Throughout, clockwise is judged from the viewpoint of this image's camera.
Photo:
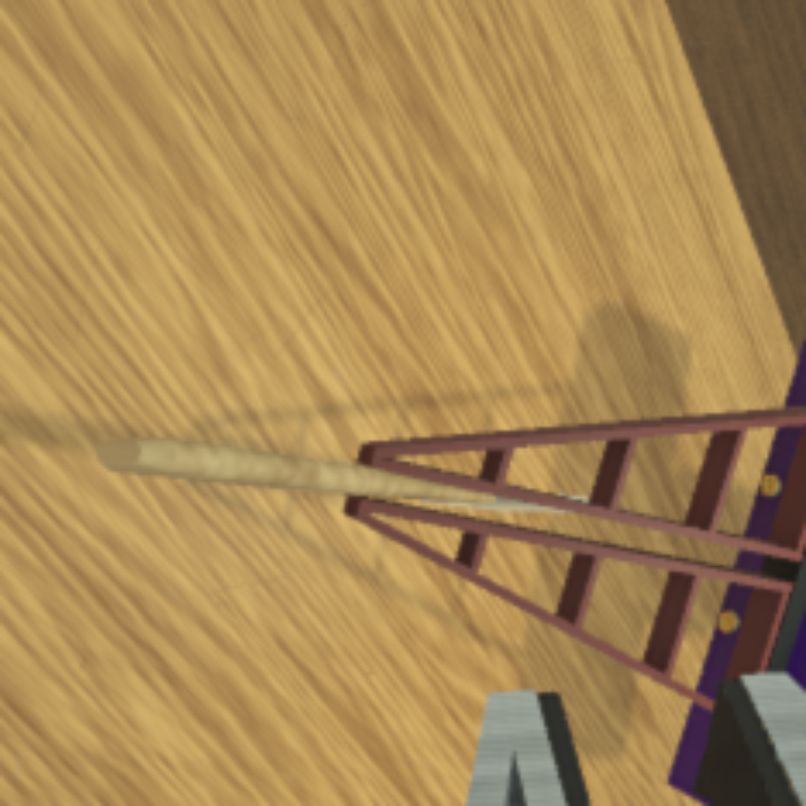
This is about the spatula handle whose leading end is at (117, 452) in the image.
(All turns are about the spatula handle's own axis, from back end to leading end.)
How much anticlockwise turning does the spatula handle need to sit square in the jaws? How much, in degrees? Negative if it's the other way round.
-15
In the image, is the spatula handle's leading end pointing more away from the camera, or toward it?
toward
